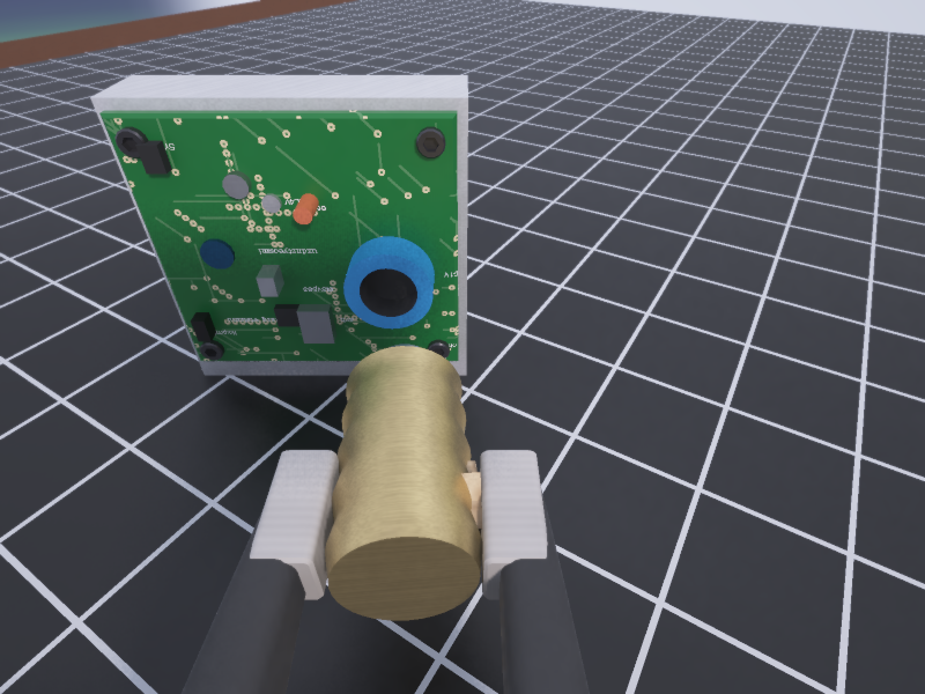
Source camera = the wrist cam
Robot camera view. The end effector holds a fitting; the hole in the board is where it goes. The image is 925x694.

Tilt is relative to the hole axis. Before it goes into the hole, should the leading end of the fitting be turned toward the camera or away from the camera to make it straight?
toward
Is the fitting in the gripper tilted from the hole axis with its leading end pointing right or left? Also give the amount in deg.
Left, 4 degrees
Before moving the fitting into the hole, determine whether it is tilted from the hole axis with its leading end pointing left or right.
Left
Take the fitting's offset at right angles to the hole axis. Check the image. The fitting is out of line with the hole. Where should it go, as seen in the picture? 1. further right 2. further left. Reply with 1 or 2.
2
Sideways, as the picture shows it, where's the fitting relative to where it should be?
Too far right
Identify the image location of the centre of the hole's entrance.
(388, 293)
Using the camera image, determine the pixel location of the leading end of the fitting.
(404, 368)
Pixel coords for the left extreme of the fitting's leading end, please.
(374, 365)
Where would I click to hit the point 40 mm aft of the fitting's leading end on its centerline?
(405, 543)
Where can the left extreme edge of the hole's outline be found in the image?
(359, 288)
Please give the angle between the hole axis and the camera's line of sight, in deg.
35 degrees
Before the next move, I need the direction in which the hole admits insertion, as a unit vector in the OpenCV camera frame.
[0.00, -0.64, 0.77]
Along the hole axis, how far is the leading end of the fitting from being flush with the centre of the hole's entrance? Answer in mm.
26.2 mm
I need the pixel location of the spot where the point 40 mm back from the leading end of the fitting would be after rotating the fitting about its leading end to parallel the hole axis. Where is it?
(382, 552)
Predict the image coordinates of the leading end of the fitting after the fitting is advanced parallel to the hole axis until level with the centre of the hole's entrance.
(413, 294)
